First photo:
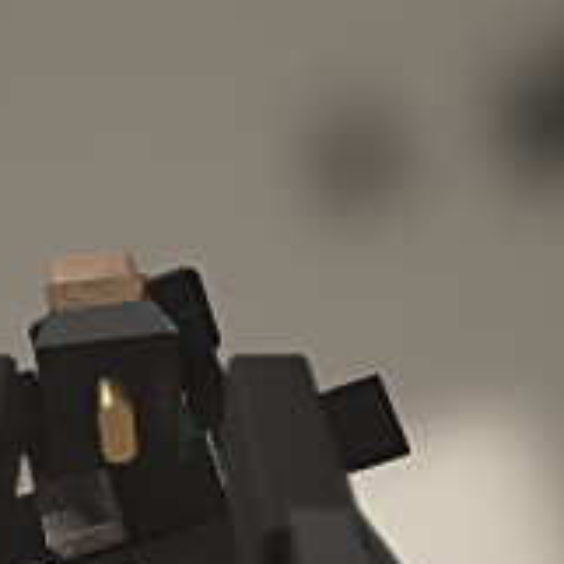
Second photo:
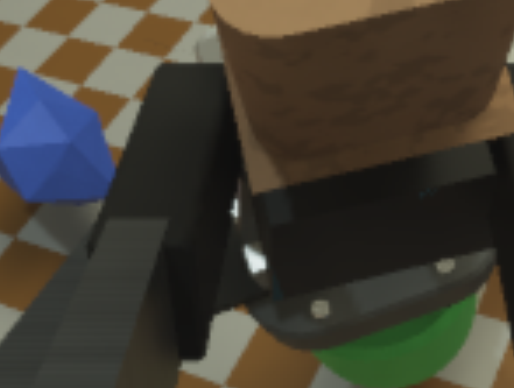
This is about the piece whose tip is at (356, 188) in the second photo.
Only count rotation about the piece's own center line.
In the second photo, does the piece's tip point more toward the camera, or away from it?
away
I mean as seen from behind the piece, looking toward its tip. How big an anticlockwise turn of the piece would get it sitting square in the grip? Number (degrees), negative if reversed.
-14
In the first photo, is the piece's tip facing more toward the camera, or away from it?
toward
